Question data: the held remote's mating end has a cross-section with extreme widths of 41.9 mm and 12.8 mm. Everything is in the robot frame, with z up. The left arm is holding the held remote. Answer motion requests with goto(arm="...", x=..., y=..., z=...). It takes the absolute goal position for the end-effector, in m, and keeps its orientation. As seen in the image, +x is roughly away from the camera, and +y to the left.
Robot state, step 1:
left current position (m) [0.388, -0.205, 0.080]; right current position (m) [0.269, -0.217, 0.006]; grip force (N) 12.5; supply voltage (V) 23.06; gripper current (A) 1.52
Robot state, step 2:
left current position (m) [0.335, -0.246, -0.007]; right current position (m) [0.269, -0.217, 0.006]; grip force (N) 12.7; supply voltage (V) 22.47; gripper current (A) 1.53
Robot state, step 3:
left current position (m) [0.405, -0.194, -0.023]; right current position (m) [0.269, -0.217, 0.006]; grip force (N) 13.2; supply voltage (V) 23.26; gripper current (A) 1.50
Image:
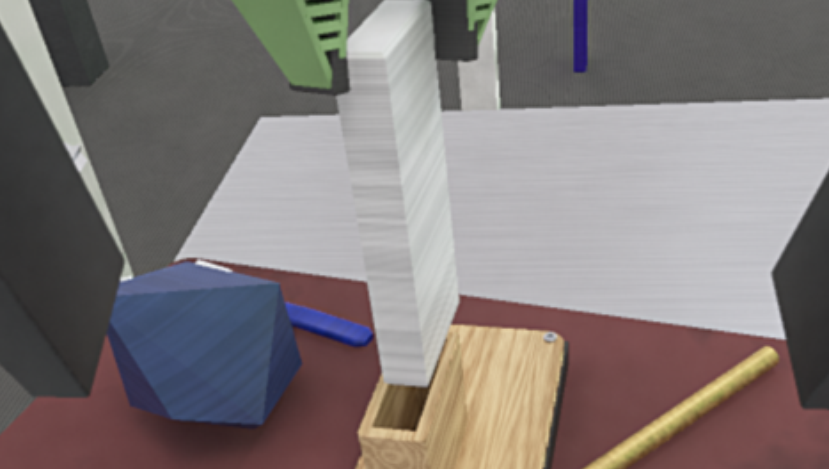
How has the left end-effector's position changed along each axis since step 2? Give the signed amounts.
[0.070, 0.052, -0.016]

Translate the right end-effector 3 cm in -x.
goto(arm="right", x=0.239, y=-0.217, z=0.006)

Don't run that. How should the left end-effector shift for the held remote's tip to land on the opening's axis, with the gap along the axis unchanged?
goto(arm="left", x=0.406, y=-0.188, z=-0.023)
